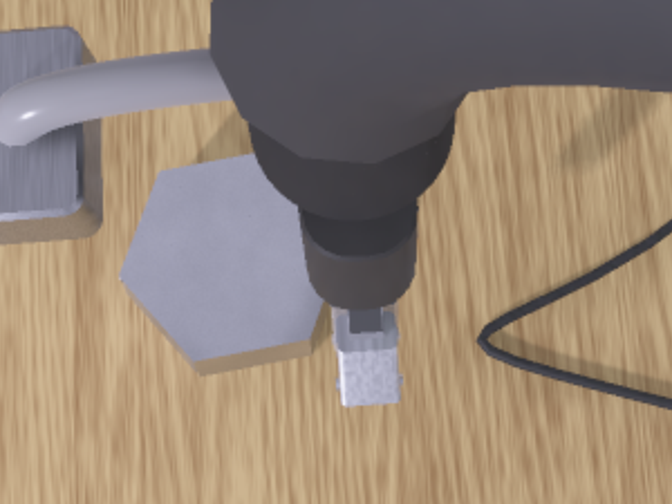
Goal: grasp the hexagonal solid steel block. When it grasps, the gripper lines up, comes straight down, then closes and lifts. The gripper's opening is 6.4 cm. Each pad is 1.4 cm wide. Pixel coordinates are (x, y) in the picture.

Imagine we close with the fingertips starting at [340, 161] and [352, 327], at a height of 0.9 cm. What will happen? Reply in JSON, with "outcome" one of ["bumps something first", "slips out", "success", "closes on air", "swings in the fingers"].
{"outcome": "slips out"}
